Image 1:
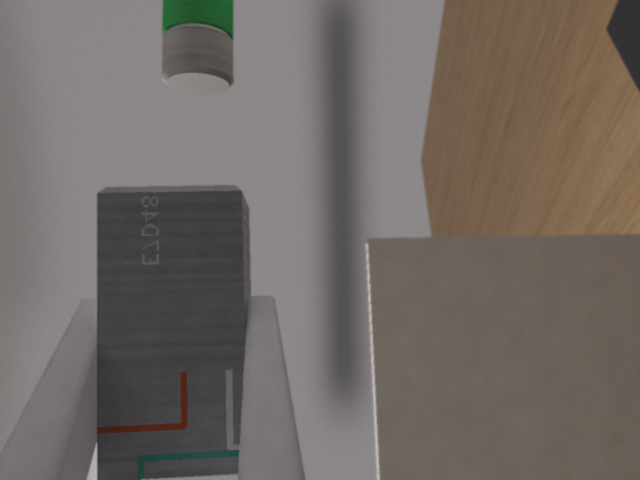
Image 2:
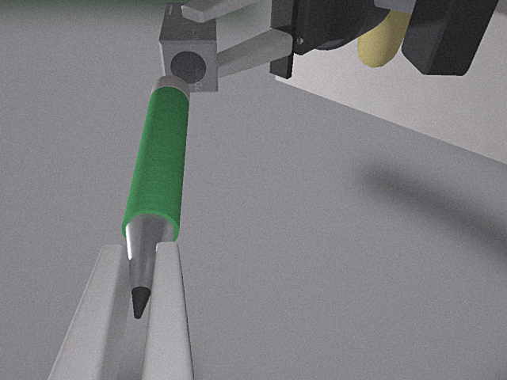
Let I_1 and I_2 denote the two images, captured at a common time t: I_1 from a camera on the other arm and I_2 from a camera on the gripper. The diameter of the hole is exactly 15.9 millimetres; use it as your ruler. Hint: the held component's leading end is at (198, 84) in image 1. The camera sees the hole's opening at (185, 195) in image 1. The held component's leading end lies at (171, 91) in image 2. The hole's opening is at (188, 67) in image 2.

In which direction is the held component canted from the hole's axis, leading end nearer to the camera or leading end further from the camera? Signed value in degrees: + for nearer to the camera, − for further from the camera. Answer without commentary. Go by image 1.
+0.1

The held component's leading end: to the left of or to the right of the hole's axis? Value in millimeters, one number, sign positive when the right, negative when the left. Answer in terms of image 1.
+2.9

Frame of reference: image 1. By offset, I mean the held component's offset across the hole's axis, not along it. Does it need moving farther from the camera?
No.

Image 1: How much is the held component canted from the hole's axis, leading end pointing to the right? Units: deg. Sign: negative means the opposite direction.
-0.8
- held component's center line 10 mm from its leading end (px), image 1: (198, 39)
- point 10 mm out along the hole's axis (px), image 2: (187, 78)
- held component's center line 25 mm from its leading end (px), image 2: (166, 124)
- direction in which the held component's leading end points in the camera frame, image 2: [-0.07, -0.65, 0.75]
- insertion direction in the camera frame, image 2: [-0.08, -0.66, 0.74]
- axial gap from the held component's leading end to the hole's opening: 24.8 mm
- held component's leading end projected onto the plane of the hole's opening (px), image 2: (175, 63)
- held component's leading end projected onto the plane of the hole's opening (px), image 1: (199, 199)

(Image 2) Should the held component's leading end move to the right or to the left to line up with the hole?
right

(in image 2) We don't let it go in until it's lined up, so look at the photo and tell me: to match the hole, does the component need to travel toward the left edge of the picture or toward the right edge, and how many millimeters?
Toward the right edge, 6.0 mm

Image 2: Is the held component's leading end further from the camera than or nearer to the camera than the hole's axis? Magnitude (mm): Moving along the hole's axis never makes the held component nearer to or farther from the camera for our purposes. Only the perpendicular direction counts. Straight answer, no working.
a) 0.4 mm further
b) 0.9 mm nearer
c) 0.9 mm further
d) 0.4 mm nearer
b

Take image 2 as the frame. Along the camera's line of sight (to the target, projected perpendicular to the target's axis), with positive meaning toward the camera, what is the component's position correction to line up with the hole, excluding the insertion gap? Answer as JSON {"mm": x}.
{"mm": -0.9}
